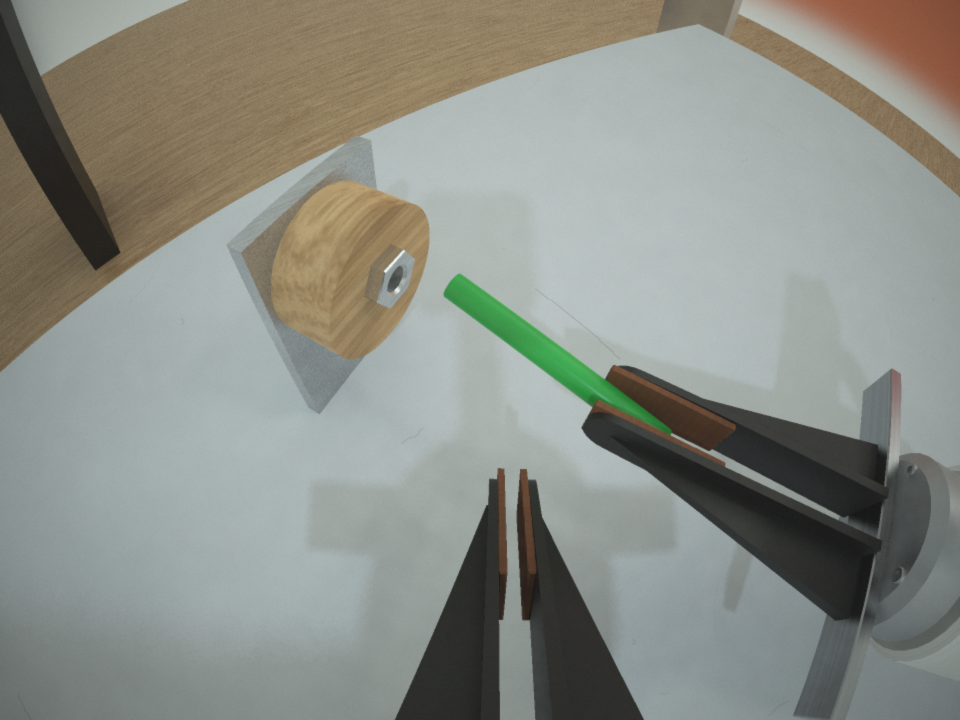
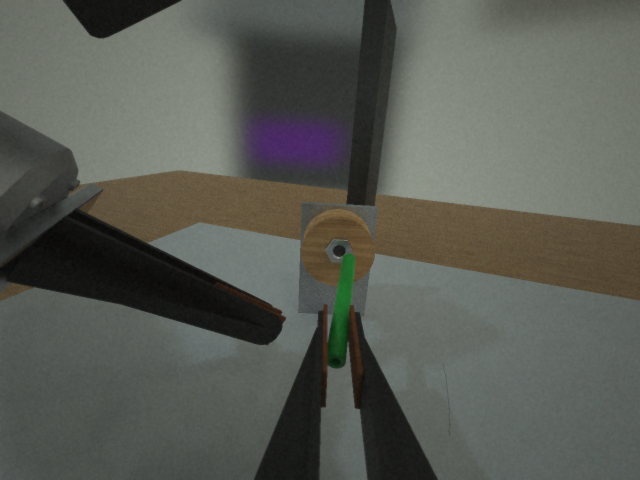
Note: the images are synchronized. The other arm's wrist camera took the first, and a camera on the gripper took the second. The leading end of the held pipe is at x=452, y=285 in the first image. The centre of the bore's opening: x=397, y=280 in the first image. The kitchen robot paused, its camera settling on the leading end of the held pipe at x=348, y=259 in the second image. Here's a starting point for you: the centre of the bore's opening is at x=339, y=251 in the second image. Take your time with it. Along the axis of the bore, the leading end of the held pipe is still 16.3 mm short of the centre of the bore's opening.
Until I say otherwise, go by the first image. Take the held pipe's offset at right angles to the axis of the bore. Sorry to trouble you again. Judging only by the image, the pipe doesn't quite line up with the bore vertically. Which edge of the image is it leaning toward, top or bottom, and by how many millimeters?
Top, 5.6 mm
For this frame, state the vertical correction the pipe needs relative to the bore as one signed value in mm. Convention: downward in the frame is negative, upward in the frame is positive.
-5.6 mm
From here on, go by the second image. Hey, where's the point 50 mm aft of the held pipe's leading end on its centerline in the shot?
x=341, y=315
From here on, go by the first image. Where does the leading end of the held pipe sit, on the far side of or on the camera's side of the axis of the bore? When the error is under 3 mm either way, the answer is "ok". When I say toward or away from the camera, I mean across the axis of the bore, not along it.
ok
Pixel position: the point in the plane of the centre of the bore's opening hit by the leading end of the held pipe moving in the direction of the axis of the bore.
x=406, y=264
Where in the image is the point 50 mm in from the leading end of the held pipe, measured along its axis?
x=591, y=388
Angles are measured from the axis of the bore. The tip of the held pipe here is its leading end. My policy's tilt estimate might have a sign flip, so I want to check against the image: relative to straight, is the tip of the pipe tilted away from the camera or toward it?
The tip is tilted toward the camera.
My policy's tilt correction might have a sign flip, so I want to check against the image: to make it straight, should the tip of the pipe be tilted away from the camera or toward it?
The tip should be tilted away from the camera.
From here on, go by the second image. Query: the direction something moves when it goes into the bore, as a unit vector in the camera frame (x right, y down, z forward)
[0.02, -0.35, 0.94]
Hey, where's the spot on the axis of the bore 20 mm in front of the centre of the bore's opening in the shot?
x=340, y=264
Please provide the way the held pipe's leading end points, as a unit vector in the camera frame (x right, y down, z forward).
[0.15, -0.47, 0.87]
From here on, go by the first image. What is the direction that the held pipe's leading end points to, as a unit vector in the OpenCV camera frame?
[-0.79, -0.59, 0.16]
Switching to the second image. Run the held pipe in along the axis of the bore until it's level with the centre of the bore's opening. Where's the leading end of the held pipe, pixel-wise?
x=347, y=249
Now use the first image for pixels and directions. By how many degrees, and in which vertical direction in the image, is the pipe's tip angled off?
11° up
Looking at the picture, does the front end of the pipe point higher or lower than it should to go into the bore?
higher
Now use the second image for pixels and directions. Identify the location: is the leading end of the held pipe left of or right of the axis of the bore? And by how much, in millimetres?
right, 5.6 mm
